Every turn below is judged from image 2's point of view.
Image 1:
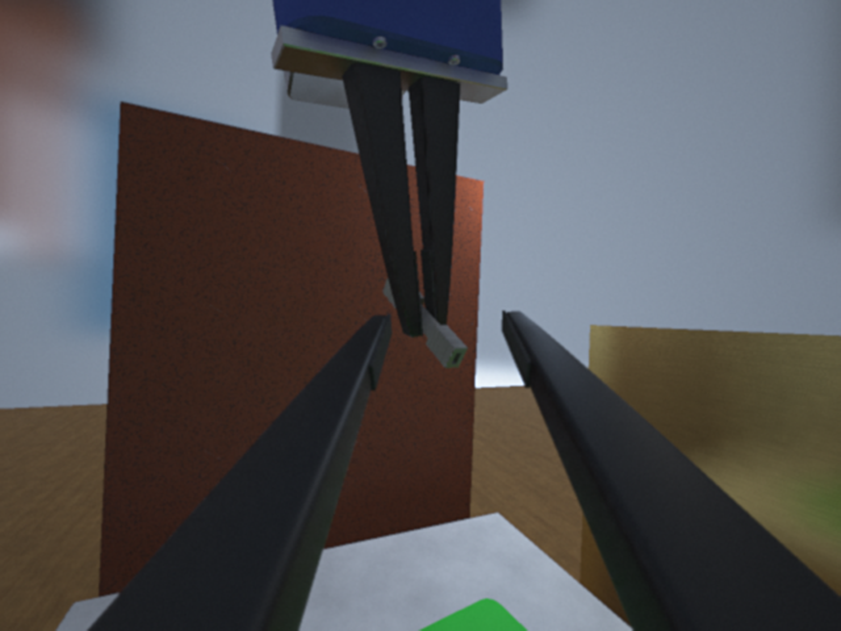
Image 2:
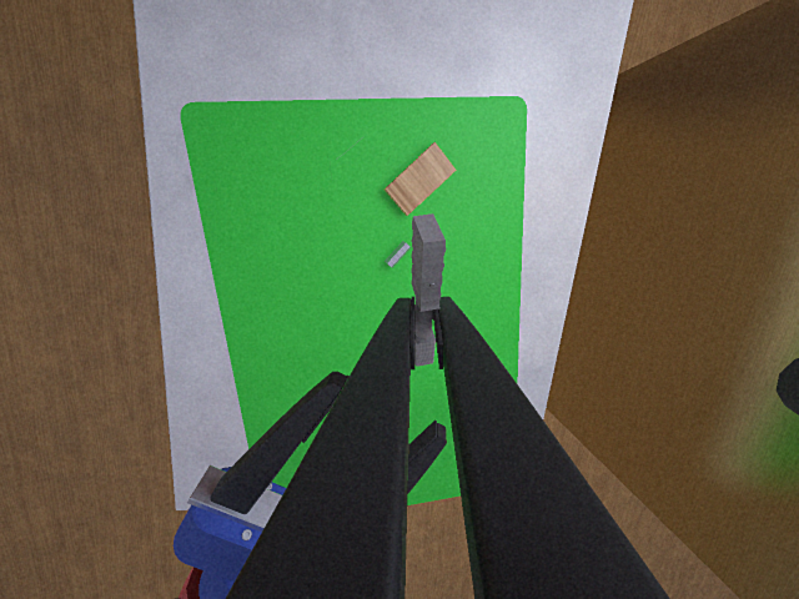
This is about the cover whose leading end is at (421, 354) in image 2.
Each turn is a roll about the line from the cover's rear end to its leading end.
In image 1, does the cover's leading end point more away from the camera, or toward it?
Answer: toward
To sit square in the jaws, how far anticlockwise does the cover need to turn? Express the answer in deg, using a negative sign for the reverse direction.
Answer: -12.4
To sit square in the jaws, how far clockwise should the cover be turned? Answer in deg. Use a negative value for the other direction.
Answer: +12.4
